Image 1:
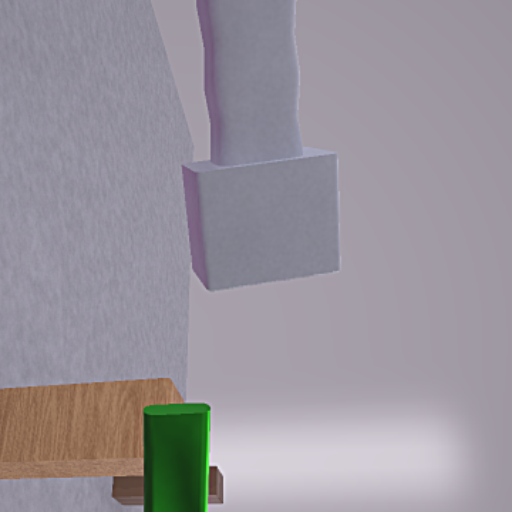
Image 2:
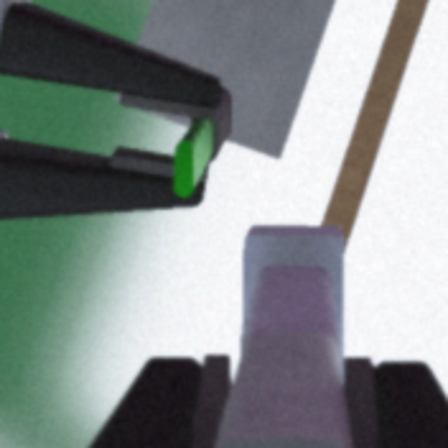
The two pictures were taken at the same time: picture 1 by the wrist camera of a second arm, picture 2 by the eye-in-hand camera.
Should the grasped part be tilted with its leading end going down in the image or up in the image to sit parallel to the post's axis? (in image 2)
up

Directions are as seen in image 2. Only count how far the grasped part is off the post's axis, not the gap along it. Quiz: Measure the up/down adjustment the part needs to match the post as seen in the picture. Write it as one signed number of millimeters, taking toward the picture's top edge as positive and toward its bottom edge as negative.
+15.8 mm
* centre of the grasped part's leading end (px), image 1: (262, 271)
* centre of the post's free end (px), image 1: (177, 408)
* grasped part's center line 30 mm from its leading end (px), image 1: (248, 56)
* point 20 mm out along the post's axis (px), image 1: (179, 257)
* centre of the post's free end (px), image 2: (184, 169)
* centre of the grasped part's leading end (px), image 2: (294, 292)
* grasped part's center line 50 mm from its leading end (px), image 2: (290, 364)
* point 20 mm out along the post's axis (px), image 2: (169, 192)
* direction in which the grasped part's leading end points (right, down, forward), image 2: [0.02, 0.15, 0.99]
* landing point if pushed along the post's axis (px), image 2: (294, 269)
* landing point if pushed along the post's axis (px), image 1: (257, 354)
